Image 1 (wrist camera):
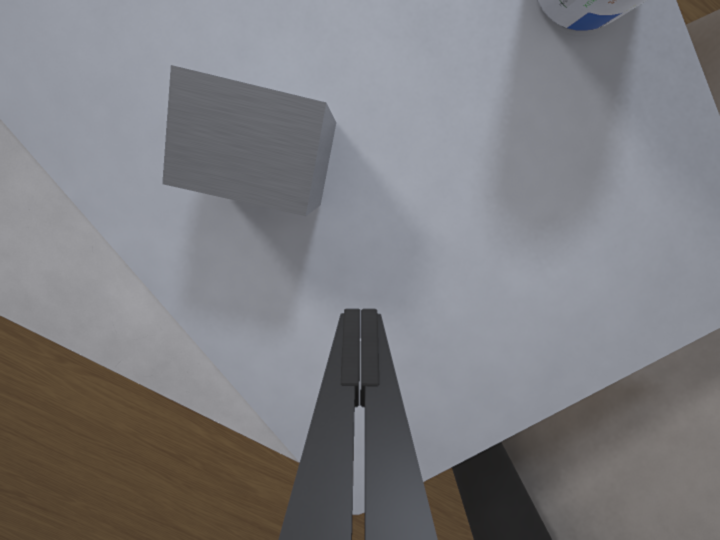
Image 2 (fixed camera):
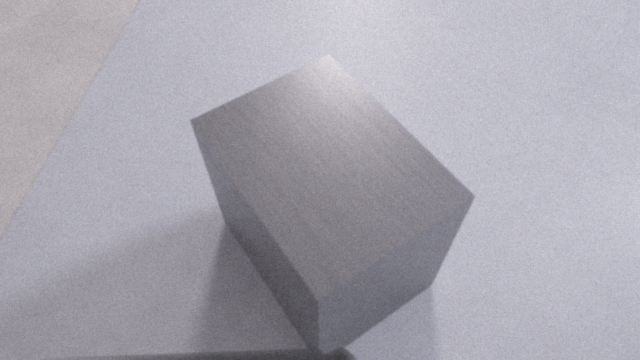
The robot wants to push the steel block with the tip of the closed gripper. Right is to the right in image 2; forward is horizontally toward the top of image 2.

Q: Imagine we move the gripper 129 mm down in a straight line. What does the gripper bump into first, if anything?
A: Nothing
